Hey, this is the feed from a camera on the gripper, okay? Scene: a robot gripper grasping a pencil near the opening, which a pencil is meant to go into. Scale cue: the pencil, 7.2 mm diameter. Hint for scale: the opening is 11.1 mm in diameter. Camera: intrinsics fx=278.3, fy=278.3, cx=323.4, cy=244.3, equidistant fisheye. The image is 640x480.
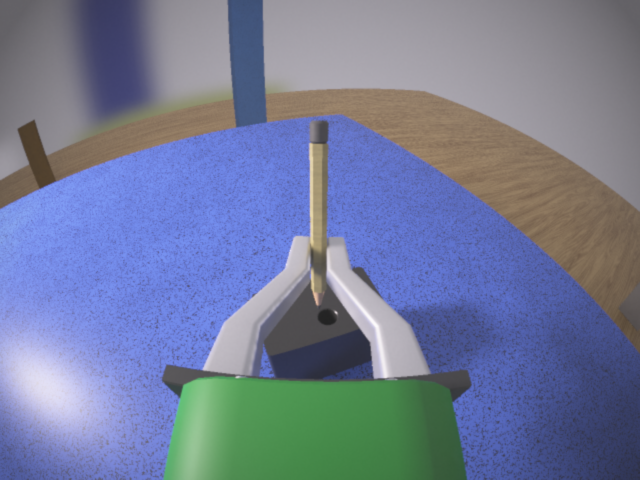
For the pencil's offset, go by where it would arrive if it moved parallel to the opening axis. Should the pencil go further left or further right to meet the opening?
right

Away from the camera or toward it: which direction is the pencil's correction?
Away from the camera.

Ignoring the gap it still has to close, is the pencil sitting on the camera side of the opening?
Yes

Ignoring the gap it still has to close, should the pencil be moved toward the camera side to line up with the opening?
No

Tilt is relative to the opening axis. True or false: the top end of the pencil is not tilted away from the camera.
False

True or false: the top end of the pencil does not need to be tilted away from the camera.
True
